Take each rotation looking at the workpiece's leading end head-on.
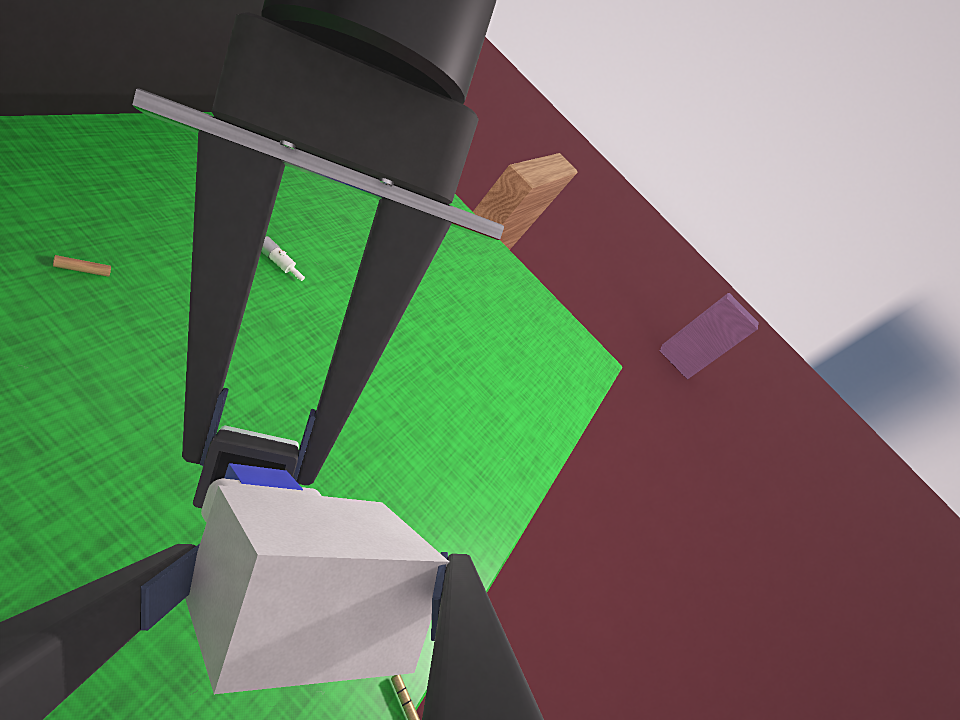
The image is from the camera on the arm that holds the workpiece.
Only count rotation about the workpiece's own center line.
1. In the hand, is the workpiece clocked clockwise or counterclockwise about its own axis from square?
Counterclockwise
